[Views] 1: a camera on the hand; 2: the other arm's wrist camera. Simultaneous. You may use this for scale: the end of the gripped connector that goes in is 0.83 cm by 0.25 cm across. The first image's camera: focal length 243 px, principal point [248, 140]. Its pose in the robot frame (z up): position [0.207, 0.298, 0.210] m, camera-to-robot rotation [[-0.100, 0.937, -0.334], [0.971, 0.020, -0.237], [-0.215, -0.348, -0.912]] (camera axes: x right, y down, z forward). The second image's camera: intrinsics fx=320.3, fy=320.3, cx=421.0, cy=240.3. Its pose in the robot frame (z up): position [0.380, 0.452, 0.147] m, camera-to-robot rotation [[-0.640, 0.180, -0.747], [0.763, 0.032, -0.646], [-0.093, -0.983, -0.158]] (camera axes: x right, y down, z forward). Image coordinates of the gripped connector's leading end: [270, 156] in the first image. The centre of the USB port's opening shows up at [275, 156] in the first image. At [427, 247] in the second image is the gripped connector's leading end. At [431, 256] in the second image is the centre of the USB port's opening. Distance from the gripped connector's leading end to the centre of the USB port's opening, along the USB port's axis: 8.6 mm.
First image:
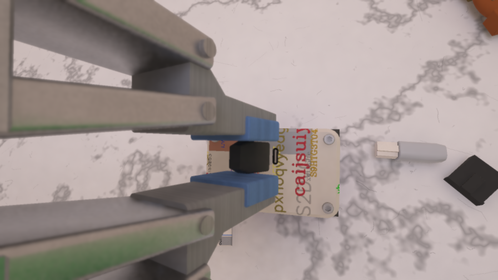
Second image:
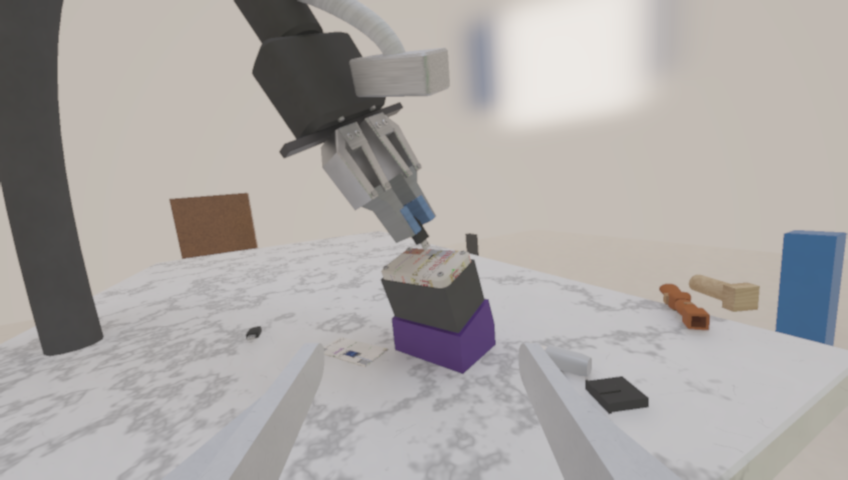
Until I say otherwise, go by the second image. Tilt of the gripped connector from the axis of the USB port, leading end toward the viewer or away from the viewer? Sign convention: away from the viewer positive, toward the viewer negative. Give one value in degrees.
-13

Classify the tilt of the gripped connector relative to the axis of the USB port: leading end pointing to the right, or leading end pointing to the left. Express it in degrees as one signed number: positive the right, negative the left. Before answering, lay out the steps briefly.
Leading end at [427, 247]
10 mm back along its center line: [421, 238]
If it were straight, that would be at [424, 237]
The difference has a component of 3.0 px to the left
At about 1.19 px/mm, that's 3.0 / 1.19 = 2.5 mm
Its back end leans asin(2.5 / 10) = 14° that way, so its leading end points to the right
Answer: 14

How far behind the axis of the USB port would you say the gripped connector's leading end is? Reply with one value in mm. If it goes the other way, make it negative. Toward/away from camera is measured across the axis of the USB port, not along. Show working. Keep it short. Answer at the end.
Leading end at [427, 247], USB port at [431, 256]
Gap along the axis ≈ 8.6 mm
Pushed straight in, it lands at [430, 256]
Its miss has a component of 0.5 px away from the viewer
Scale that way ≈ 0.5 px/mm
Offset = 0.5 / 0.5 = 1.0 mm
Answer: 1.0

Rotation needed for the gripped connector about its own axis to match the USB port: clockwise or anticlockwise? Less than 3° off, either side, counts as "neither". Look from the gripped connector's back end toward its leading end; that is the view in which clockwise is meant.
neither

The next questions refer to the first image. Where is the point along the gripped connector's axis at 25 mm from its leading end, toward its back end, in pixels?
[240, 157]

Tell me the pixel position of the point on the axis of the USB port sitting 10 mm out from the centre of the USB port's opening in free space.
[272, 156]

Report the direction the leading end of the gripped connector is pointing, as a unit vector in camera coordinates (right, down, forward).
[0.55, 0.04, 0.84]

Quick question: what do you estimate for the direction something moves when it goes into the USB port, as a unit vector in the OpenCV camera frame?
[0.24, 0.05, 0.97]

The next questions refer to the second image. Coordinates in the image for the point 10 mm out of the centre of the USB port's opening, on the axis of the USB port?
[428, 246]

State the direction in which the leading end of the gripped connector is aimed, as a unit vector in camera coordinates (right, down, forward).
[0.53, 0.84, 0.15]

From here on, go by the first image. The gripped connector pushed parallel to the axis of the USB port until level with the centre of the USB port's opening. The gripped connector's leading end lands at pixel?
[272, 156]

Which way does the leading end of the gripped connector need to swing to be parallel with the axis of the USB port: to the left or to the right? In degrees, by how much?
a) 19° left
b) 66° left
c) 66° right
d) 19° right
a

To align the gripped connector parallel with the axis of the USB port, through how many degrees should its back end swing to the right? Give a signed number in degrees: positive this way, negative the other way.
19
